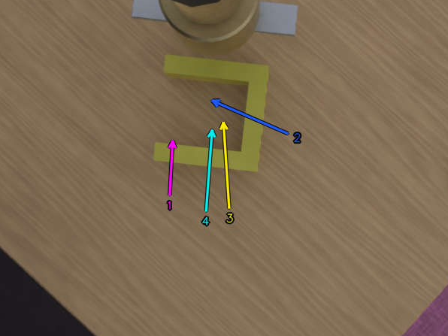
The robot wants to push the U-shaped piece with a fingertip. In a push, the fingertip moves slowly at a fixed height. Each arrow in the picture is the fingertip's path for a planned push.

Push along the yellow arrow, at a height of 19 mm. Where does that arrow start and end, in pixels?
From (229, 207) to (223, 122)

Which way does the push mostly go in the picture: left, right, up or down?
up

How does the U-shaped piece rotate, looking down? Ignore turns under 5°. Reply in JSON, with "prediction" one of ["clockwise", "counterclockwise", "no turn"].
{"prediction": "no turn"}
